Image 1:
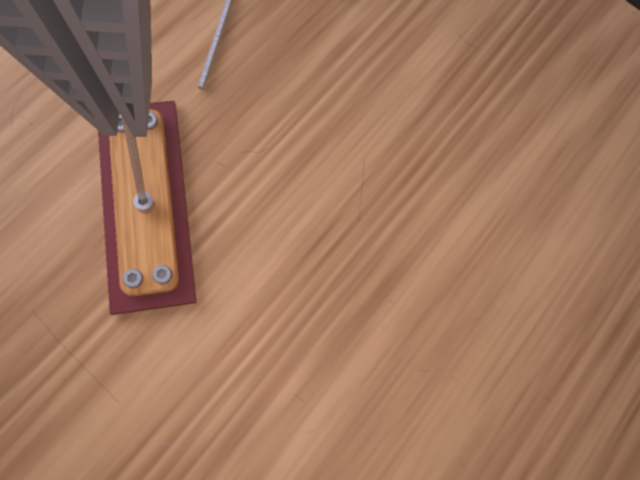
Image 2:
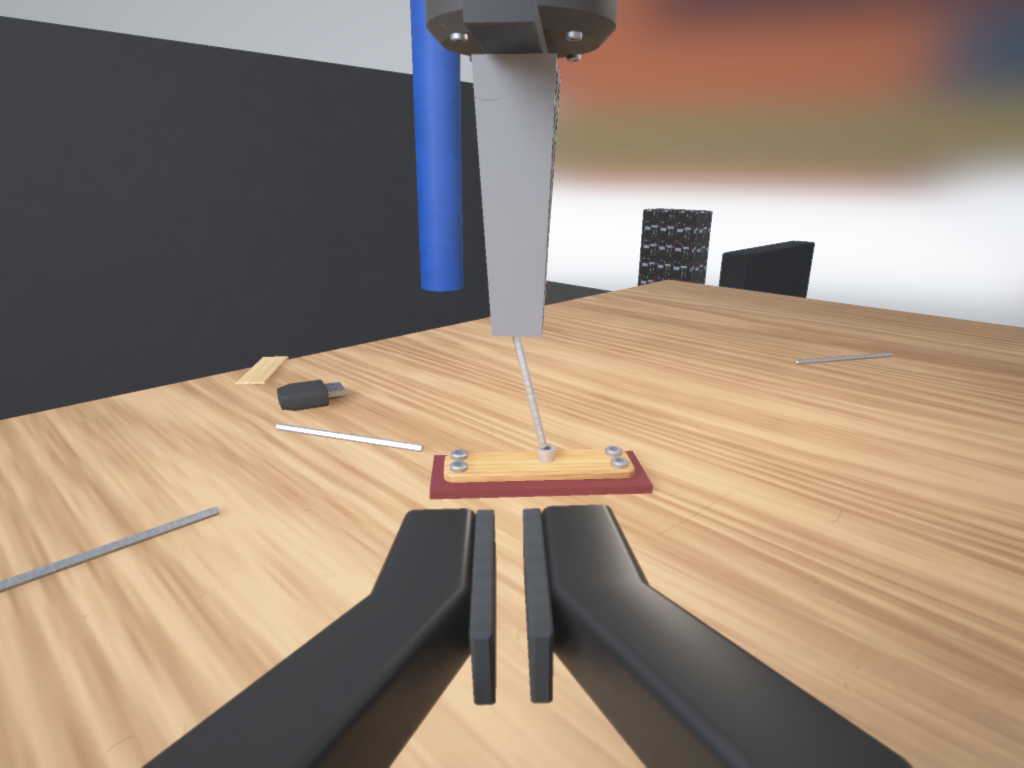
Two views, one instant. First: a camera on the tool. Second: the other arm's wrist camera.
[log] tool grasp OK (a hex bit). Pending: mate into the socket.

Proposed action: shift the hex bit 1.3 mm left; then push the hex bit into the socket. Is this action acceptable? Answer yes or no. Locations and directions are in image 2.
No. That move goes the wrong way. Swing the hex bit's top 15° right and 6° towards the camera, pivoting on its leading end. Twist it 9° counterclockwise, as seen from its top. Shift the hex bit 1.3 mm right. Then push it straight in.
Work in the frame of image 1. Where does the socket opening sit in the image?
[142, 200]
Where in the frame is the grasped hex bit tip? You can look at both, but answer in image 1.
[142, 196]
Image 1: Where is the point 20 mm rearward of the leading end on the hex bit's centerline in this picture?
[135, 160]
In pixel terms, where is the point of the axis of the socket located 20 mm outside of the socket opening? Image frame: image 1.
[128, 178]
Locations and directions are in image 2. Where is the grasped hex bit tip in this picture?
[543, 446]
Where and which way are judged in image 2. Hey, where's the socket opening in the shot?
[546, 448]
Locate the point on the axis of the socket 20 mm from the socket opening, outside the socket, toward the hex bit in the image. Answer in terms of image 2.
[548, 398]
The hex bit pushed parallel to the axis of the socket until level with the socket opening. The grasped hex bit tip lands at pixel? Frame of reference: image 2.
[543, 448]
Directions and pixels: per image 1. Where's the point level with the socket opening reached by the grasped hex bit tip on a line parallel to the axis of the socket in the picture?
[142, 197]
